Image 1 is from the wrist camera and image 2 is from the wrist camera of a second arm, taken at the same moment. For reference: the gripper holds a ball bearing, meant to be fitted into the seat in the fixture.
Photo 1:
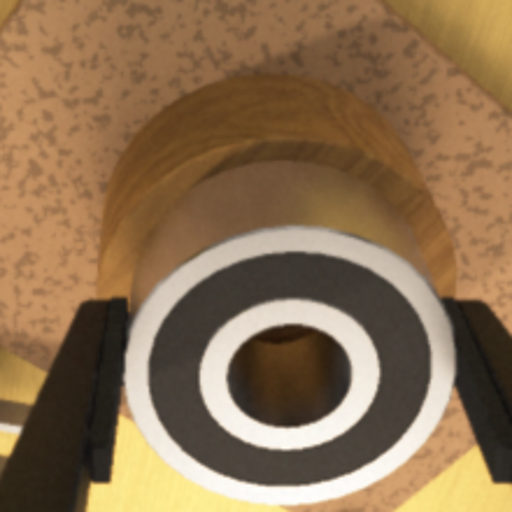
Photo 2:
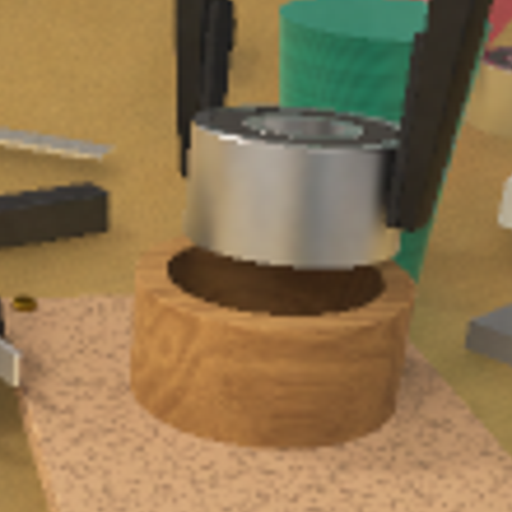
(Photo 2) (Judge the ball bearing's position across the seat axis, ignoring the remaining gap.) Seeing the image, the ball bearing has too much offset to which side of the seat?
The right

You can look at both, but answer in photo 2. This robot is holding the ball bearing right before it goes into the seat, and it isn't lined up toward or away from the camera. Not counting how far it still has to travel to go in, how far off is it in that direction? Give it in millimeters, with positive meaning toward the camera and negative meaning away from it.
-4 mm

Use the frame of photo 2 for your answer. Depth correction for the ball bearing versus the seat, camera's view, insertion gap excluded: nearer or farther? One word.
nearer

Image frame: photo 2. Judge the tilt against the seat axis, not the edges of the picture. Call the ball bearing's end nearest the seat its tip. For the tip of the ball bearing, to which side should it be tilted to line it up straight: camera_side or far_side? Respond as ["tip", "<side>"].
["tip", "far_side"]
